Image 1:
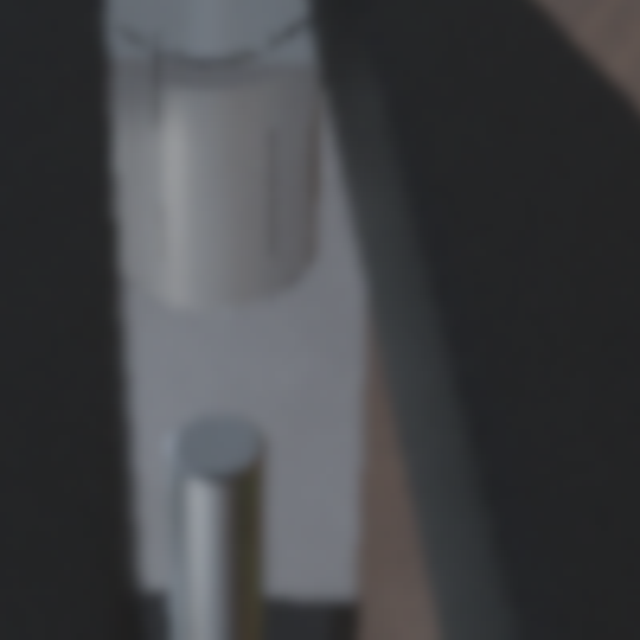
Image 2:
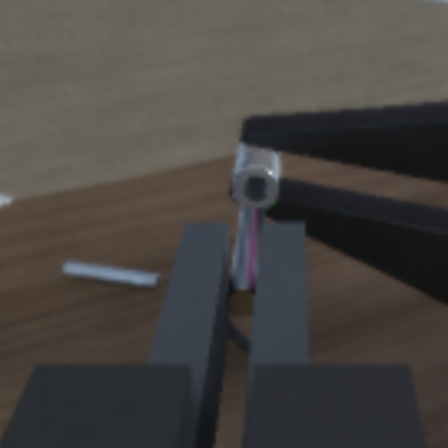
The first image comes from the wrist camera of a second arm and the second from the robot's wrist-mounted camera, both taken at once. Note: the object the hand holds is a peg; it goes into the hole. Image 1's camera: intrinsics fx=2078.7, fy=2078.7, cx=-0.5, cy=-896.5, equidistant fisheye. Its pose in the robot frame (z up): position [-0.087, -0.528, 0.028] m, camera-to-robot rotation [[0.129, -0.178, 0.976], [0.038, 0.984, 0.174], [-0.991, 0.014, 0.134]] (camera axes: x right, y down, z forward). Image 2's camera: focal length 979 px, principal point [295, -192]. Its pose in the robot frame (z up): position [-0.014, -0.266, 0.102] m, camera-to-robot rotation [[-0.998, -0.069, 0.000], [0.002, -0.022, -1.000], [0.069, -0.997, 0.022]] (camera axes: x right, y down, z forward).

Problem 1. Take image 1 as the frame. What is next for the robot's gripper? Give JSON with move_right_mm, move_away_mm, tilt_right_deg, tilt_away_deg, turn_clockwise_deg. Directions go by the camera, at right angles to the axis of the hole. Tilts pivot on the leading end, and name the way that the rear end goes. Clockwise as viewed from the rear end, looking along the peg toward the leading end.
{"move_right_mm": 0.0, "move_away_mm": -0.1, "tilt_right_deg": 0, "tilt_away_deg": 0, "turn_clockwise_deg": 0}
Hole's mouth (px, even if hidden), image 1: [215, 249]
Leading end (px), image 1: [217, 444]
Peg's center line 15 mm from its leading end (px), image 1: [217, 619]
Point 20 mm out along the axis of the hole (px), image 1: [217, 520]
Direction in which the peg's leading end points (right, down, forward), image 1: [-0.06, -0.98, -0.17]
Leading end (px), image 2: [251, 218]
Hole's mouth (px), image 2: [255, 188]
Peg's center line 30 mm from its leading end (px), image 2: [243, 300]
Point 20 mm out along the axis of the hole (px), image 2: [250, 232]
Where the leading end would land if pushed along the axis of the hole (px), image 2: [255, 188]
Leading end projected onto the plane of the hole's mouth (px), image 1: [215, 248]

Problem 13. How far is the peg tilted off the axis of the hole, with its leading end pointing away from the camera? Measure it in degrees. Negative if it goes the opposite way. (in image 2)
0

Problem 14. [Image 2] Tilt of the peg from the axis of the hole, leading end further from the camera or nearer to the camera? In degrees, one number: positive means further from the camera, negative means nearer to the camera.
0
